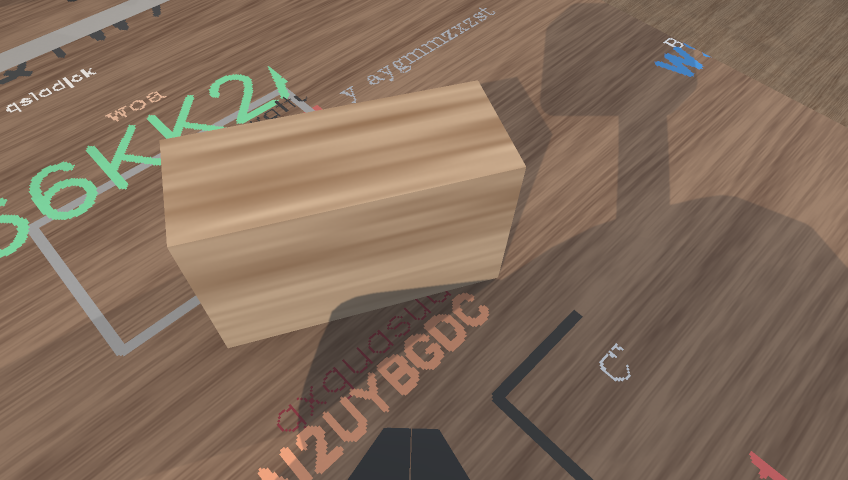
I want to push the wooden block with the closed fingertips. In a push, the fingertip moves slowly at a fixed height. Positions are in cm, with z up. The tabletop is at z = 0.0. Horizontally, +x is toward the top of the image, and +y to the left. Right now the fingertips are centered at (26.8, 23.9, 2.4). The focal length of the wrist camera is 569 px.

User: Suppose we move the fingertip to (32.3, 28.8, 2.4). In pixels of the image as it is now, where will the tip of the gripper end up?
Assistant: (221, 213)

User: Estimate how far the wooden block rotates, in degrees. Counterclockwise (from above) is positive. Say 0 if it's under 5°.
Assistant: -31
